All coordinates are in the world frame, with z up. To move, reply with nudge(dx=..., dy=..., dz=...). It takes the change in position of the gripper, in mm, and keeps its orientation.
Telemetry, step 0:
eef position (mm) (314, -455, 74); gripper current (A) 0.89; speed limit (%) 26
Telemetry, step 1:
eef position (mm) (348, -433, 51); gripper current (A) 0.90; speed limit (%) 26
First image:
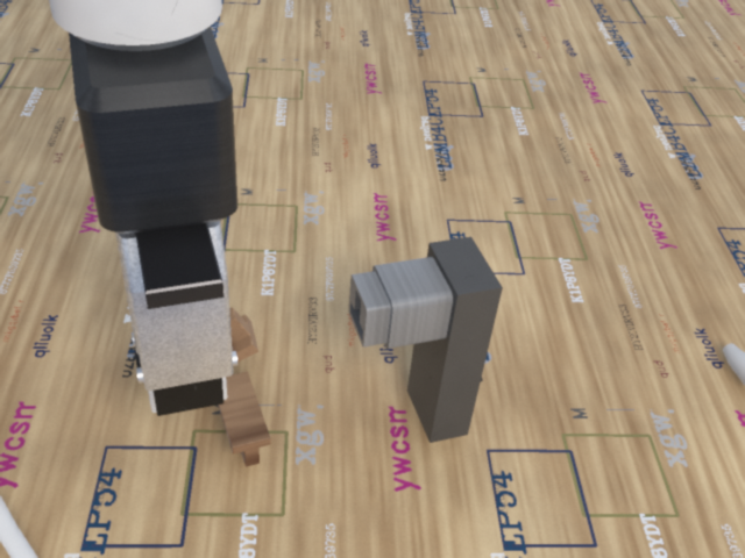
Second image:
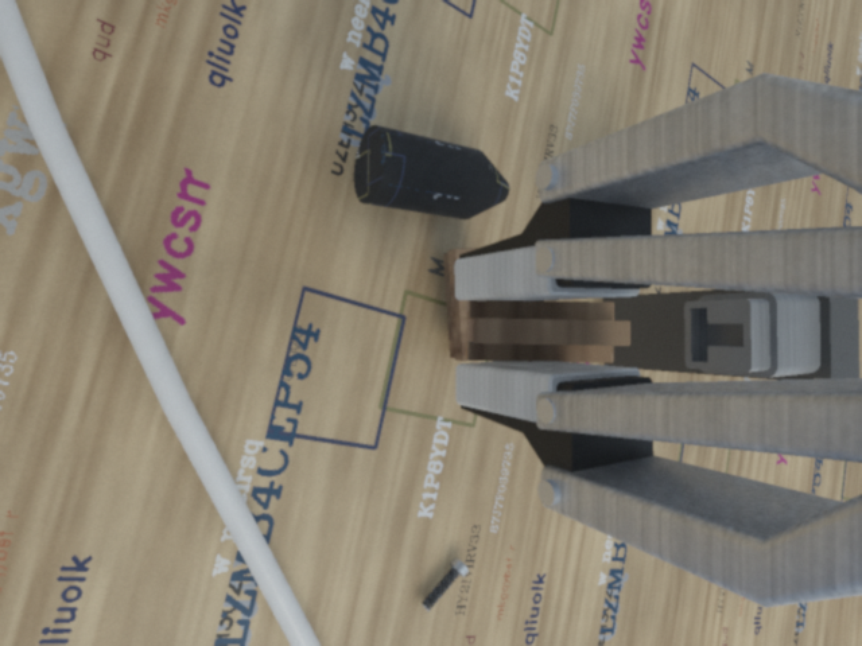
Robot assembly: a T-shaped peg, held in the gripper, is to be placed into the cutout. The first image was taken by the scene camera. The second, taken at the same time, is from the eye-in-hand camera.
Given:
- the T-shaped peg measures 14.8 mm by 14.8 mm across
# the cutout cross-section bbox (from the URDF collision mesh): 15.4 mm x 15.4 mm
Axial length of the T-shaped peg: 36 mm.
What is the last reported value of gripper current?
0.90 A
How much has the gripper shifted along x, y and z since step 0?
(34, 22, -23)
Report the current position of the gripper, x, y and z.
(348, -433, 51)
